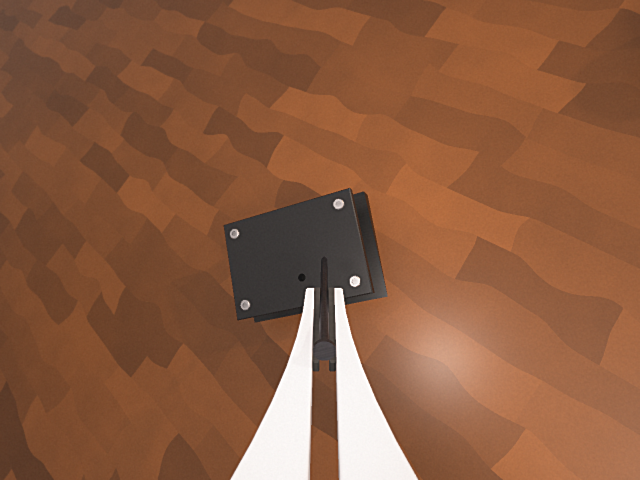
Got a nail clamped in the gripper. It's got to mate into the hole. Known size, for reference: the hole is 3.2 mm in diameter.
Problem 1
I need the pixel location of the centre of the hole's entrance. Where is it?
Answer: (301,277)
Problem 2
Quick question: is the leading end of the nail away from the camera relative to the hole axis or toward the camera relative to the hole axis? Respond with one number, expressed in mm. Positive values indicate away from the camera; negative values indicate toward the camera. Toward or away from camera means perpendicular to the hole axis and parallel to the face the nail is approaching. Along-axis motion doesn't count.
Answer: -12.1
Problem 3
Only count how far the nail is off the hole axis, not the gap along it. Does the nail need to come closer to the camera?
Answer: No.
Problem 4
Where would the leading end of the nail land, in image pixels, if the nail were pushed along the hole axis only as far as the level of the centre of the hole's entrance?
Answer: (333,258)
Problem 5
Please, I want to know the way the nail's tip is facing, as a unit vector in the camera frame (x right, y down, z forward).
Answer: [0.00, -0.35, 0.94]
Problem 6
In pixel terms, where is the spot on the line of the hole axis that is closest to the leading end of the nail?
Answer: (290,277)
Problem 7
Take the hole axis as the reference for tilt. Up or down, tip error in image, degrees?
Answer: Up 25°
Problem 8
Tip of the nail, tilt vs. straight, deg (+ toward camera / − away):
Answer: -22°
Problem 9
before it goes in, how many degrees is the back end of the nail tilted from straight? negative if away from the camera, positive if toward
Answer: +22°
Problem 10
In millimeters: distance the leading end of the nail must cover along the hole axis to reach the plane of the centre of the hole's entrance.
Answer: 10.9 mm
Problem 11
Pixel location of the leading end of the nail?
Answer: (324,256)
